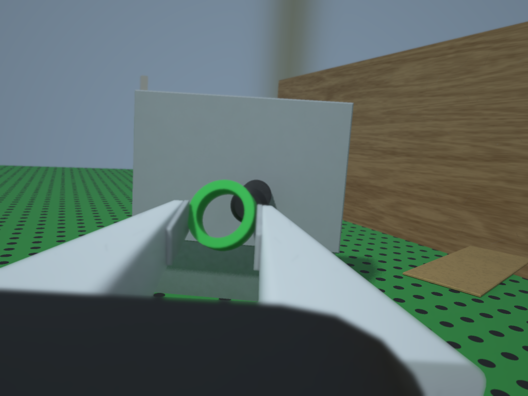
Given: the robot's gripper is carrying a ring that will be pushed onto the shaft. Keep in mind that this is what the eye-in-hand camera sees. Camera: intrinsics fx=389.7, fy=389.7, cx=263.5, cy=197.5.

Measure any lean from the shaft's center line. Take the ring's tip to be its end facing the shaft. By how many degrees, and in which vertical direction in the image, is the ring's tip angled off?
26° down
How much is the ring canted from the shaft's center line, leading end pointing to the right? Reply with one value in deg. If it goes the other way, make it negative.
10
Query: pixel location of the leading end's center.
x=225, y=217
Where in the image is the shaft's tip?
x=248, y=206
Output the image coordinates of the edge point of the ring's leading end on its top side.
x=230, y=185
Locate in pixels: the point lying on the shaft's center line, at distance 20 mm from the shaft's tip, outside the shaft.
x=242, y=215
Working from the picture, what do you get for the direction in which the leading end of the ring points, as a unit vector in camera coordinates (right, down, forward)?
[0.23, 0.32, 0.92]
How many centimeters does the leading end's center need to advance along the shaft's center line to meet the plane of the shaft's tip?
Can't tell exactly when looking along the axis: about 1.20 to 2.80 cm. A side view would help.
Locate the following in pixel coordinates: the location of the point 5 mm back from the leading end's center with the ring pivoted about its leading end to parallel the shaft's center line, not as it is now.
x=223, y=220
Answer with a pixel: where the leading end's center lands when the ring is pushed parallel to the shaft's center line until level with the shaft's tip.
x=234, y=207
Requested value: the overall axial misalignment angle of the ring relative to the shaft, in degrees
28
